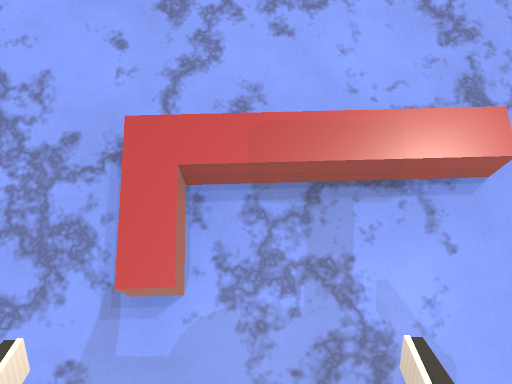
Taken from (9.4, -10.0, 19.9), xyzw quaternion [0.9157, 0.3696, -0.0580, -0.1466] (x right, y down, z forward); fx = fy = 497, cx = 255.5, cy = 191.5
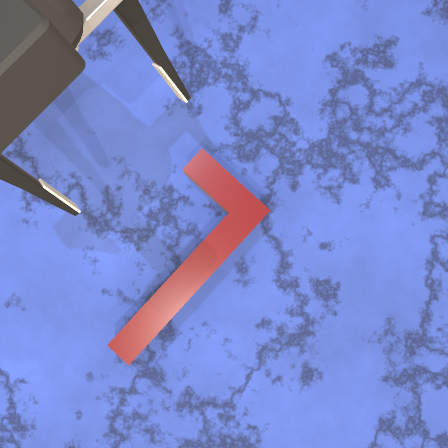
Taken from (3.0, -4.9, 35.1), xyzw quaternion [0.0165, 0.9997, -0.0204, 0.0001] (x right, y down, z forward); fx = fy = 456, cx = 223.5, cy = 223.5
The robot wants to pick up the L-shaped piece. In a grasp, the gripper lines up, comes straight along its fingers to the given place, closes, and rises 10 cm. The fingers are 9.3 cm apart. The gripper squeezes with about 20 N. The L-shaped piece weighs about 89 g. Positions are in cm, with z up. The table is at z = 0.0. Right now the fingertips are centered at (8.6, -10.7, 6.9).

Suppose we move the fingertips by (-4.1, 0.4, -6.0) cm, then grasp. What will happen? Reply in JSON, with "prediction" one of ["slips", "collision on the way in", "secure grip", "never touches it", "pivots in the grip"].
{"prediction": "secure grip"}
